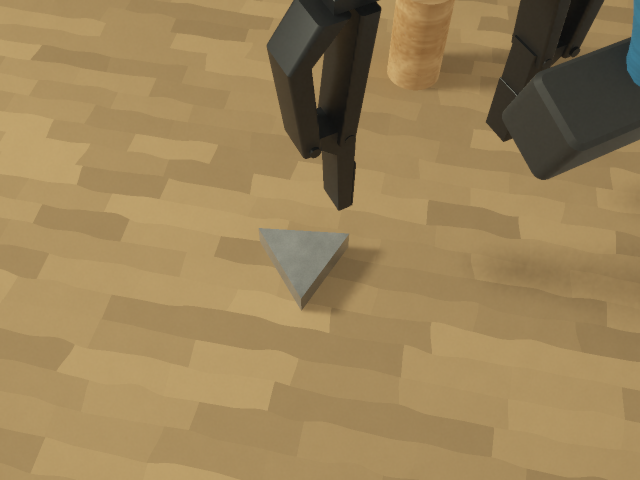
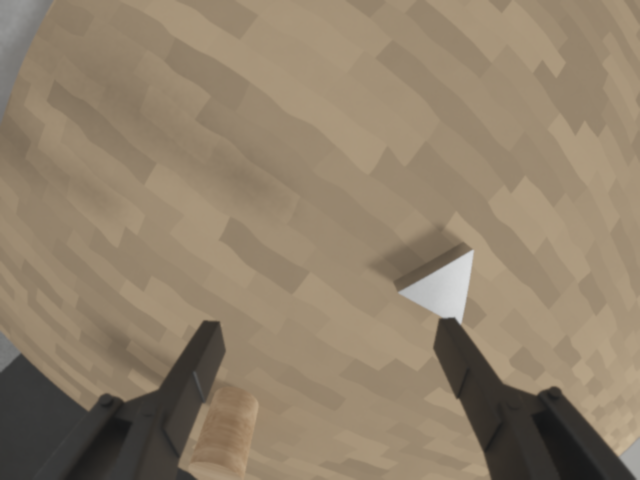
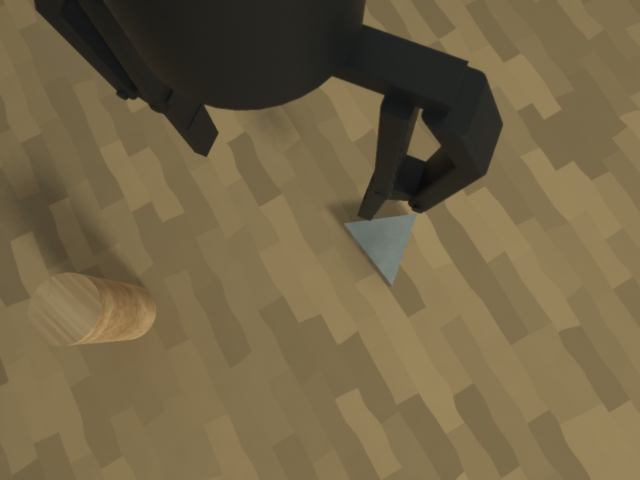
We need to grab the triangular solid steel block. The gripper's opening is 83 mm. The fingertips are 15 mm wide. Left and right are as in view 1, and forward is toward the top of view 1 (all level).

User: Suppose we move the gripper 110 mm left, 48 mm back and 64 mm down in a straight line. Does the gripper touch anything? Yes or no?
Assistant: Yes
